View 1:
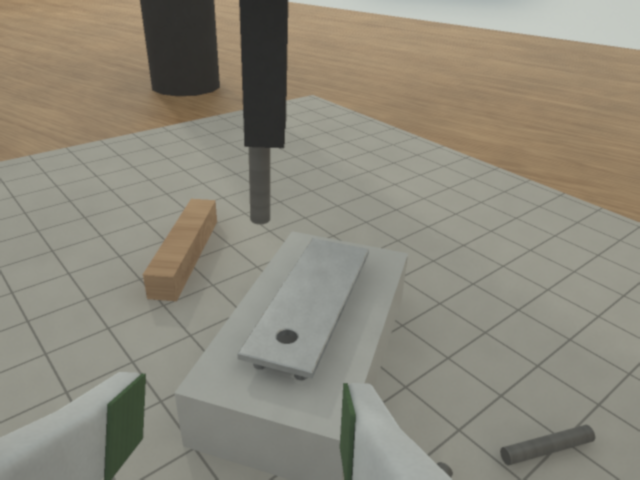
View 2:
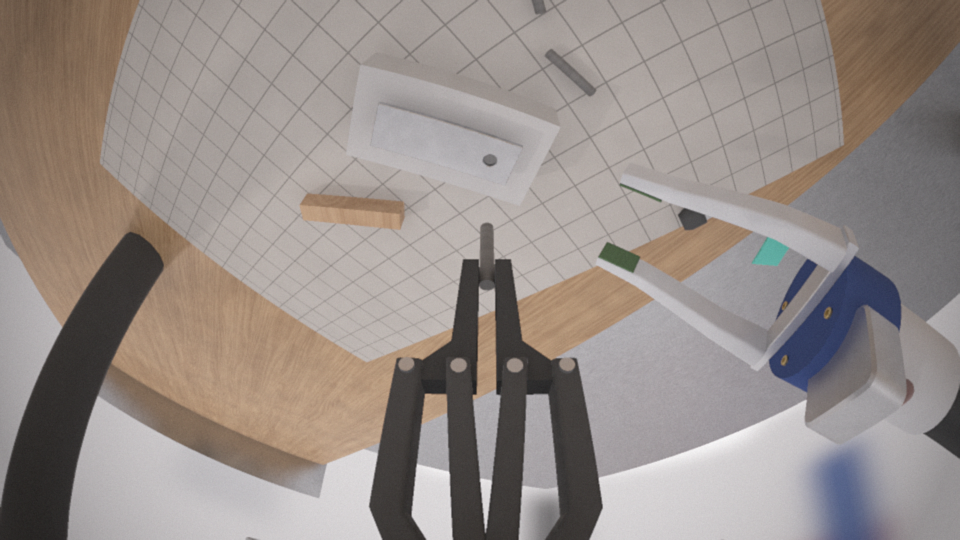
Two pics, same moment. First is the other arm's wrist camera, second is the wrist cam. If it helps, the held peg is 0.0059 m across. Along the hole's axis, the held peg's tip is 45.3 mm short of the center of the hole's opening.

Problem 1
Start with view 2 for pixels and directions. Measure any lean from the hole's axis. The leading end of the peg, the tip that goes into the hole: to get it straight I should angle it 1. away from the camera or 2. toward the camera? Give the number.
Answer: 2
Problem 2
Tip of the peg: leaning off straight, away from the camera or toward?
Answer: Away
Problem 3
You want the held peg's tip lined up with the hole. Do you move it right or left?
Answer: Left
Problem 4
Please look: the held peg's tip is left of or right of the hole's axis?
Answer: Right
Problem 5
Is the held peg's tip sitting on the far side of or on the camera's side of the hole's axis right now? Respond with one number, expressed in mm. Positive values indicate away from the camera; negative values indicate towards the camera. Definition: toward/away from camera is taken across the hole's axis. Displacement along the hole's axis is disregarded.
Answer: +7
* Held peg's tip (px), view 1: [260, 219]
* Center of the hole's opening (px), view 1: [287, 335]
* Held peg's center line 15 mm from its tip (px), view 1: [259, 172]
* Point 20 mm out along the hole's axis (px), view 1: [286, 288]
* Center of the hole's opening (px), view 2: [490, 160]
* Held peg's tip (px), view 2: [486, 227]
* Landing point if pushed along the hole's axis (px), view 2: [491, 173]
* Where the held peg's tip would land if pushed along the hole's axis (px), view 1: [264, 337]
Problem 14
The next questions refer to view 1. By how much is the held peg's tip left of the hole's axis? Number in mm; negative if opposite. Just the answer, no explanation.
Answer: +8
